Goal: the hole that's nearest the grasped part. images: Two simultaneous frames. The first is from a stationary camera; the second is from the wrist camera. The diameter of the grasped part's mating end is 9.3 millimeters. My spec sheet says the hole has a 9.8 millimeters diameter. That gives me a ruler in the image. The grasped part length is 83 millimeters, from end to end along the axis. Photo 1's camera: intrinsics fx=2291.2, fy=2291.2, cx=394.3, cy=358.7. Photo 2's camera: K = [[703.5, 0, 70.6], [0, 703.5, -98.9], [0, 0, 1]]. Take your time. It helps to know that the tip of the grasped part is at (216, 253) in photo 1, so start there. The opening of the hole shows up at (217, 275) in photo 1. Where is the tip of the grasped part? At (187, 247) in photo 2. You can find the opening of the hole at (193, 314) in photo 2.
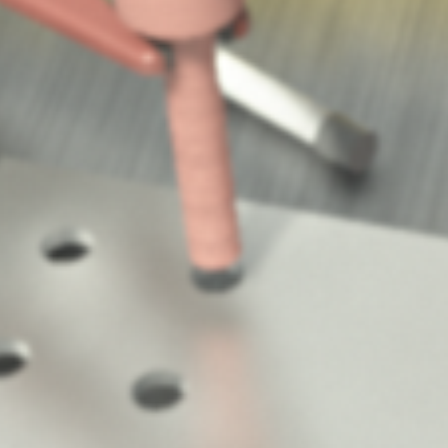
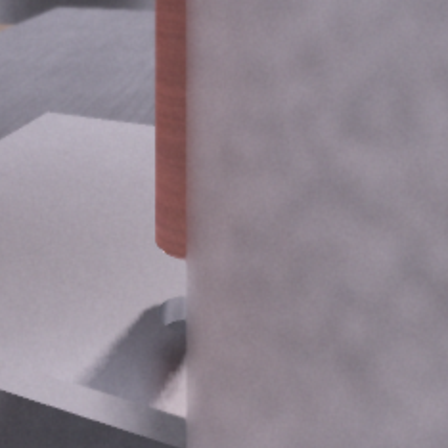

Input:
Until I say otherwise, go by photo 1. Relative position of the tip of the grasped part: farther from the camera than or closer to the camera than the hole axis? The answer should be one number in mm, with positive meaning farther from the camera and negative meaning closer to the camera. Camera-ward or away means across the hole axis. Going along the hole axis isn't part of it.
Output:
-2.8

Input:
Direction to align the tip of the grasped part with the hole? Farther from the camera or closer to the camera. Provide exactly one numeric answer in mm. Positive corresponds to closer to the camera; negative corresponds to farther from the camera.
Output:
-2.8

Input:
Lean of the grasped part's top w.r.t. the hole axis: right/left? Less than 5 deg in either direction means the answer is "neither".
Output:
neither
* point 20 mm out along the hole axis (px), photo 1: (207, 193)
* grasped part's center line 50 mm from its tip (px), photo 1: (185, 33)
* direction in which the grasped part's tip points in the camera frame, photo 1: [0.04, 0.69, 0.73]
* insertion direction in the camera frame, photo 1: [0.03, 0.69, 0.72]
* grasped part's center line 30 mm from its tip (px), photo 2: (187, 39)
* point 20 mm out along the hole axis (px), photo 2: (192, 171)
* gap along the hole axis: 8.1 mm
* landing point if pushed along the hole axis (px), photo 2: (187, 303)
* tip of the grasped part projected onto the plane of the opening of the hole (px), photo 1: (220, 285)

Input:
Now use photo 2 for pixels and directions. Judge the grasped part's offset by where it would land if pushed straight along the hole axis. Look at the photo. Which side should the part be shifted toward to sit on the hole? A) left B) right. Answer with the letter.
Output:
B

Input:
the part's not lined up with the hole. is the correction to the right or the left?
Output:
to the right
